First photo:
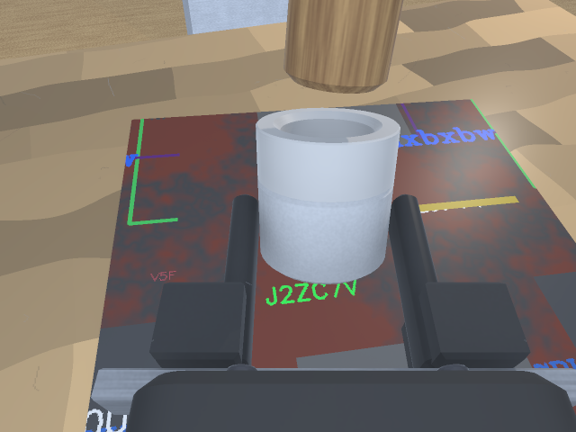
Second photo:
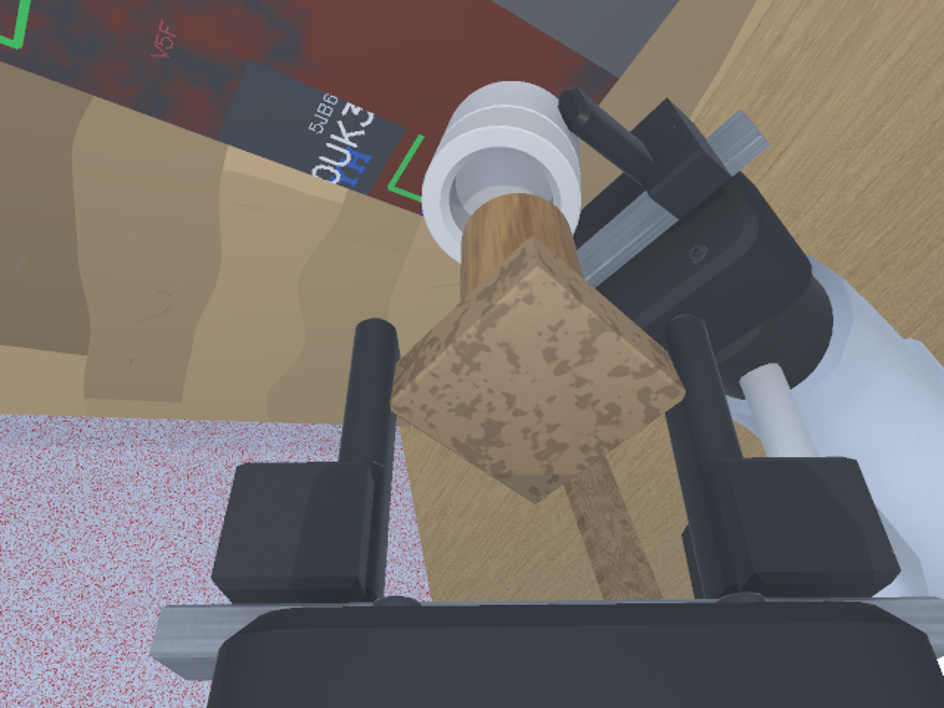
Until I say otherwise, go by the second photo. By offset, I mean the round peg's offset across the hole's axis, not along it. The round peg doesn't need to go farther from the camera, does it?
No, it doesn't.

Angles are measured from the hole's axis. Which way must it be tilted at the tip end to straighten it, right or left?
right

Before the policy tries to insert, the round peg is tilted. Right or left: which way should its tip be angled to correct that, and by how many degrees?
Right, 7 degrees

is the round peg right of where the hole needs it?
yes

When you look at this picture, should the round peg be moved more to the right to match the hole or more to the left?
left
